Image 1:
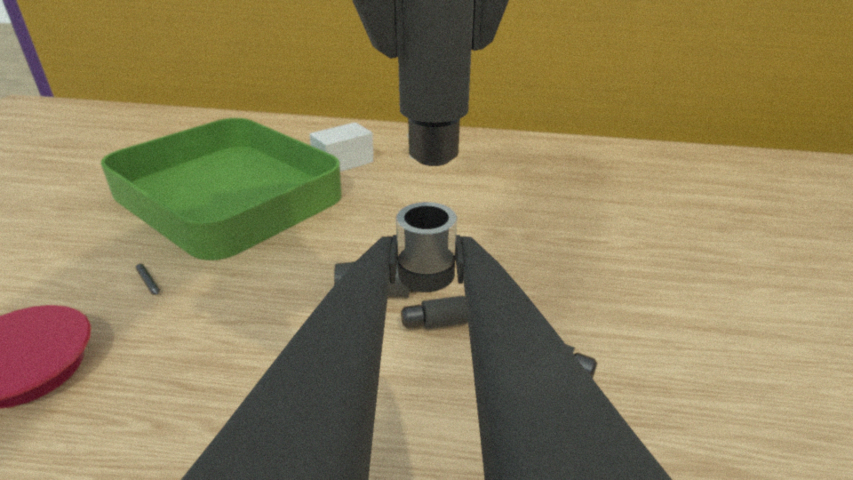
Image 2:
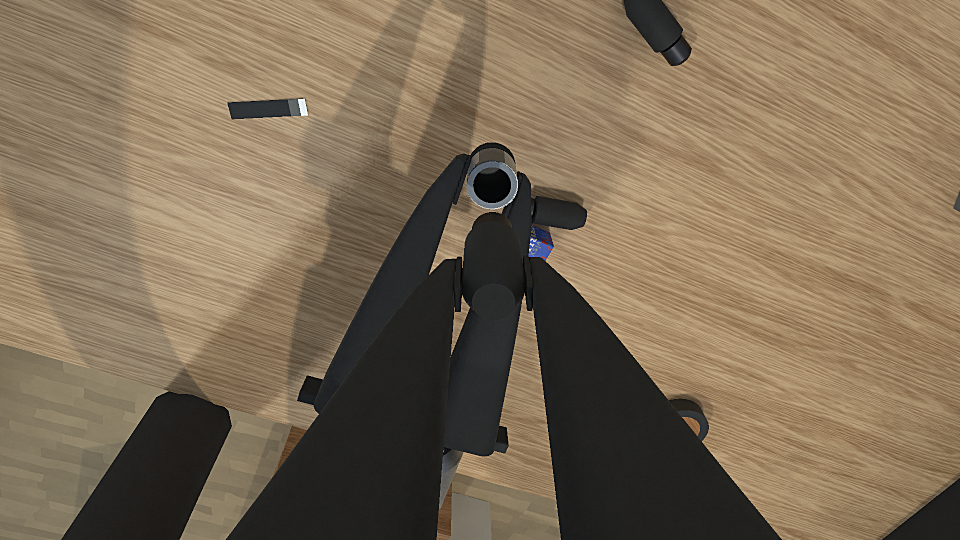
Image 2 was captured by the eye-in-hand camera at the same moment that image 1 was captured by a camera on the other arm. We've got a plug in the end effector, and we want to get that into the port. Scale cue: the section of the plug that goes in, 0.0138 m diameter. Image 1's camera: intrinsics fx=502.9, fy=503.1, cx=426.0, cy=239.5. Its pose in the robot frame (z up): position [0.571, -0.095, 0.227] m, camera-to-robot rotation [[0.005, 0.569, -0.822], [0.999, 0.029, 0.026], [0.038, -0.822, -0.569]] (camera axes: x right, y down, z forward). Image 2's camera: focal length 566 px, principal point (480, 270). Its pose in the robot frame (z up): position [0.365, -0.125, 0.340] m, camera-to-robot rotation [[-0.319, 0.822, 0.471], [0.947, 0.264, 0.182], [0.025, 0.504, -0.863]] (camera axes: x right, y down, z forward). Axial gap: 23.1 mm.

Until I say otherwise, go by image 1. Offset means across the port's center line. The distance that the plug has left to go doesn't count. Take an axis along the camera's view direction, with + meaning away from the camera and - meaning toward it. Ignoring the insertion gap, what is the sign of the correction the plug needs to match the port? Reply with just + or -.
+
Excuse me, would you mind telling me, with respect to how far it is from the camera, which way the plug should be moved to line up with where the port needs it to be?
Farther from the camera
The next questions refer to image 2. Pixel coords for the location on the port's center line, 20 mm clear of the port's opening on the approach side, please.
(492, 206)
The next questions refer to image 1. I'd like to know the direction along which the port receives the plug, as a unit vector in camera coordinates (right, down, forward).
[0.00, 0.82, 0.57]
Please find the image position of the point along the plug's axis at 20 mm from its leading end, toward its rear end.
(434, 86)
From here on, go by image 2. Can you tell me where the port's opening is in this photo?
(492, 185)
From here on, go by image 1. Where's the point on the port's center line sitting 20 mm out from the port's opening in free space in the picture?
(426, 158)
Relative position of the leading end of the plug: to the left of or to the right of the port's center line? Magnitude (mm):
2.0 mm right
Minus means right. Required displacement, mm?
2.0 mm
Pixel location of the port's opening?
(426, 217)
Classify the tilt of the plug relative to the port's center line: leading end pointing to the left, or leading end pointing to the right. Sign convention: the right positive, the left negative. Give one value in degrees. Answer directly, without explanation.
0.0
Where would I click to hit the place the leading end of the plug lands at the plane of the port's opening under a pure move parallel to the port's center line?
(433, 228)
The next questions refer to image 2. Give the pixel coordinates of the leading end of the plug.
(492, 228)
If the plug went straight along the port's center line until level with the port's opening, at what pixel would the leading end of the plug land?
(491, 202)
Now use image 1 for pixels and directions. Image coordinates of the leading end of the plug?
(433, 158)
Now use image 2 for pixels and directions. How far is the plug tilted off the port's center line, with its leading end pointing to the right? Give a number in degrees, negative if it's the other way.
0.0
